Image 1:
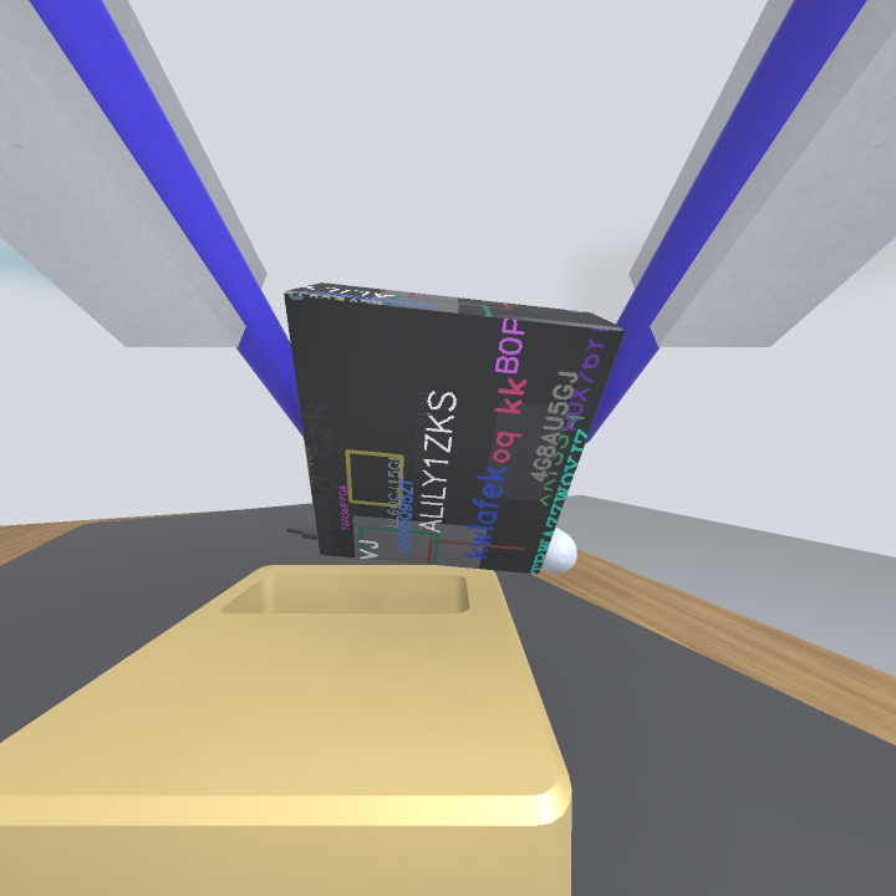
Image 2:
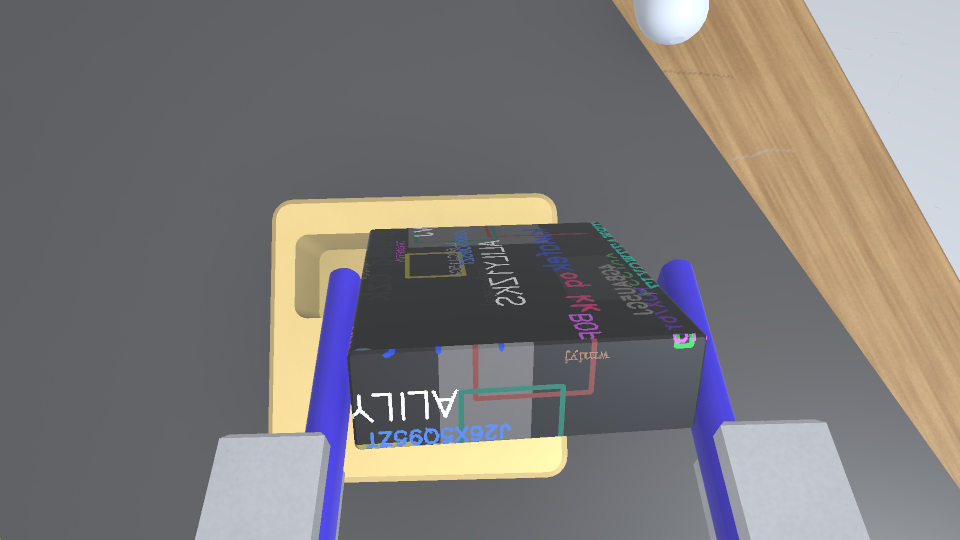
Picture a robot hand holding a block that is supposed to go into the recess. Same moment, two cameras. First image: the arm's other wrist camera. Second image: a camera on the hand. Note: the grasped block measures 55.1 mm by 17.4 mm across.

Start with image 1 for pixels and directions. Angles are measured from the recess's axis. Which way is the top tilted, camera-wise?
Toward the camera.

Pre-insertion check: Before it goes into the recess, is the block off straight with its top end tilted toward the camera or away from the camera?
Its top end is tilted 30° toward the camera.

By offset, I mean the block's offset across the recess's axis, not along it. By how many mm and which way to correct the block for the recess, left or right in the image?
20.4 mm left

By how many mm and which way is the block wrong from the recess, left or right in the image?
20.4 mm right
